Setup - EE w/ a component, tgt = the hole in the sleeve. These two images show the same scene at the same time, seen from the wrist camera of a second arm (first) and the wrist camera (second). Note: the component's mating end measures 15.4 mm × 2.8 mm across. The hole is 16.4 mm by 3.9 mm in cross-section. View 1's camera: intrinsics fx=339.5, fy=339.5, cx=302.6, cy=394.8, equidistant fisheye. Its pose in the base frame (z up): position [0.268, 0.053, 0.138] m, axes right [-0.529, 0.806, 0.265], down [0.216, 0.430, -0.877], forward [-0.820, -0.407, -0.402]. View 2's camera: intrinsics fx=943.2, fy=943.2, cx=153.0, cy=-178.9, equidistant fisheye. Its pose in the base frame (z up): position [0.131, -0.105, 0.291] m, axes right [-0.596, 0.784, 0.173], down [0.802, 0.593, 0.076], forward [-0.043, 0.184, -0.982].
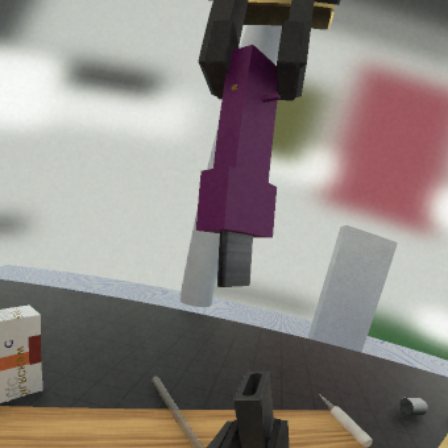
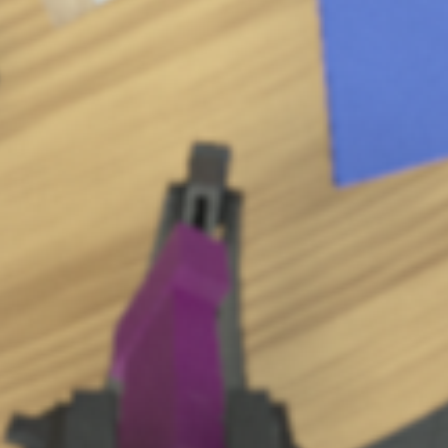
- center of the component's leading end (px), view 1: (234, 286)
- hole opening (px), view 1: (252, 383)
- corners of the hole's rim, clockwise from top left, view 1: (250, 373), (262, 373), (254, 395), (241, 395)
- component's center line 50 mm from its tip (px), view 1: (247, 131)
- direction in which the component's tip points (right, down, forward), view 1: [-0.08, 0.93, 0.36]
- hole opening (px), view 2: (198, 223)
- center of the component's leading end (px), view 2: (168, 249)
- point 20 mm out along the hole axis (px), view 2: (190, 267)
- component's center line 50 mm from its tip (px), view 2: (169, 383)
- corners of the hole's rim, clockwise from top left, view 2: (194, 193), (211, 195), (203, 252), (187, 250)
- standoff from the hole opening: 28.6 mm
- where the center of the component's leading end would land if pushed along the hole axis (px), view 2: (183, 187)
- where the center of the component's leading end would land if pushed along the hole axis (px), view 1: (243, 372)
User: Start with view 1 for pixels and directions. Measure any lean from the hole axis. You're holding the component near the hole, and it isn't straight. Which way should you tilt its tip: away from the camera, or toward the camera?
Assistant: away
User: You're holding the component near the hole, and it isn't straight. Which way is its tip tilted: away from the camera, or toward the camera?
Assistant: toward
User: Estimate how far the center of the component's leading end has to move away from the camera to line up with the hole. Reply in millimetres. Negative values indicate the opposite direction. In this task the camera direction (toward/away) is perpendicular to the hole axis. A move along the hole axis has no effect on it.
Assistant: -10.0
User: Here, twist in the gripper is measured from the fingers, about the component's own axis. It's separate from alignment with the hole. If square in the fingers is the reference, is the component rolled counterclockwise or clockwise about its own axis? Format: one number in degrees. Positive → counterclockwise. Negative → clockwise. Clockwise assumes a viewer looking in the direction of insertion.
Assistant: -28.1
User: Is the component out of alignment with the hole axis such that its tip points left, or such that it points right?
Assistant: left
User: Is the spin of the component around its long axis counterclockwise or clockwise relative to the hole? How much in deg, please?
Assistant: clockwise, 22.2°
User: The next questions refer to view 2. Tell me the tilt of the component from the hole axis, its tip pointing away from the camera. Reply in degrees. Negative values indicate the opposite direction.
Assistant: 6.1
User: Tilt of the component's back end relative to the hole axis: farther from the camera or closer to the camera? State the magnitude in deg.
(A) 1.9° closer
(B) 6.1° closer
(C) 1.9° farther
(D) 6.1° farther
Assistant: B
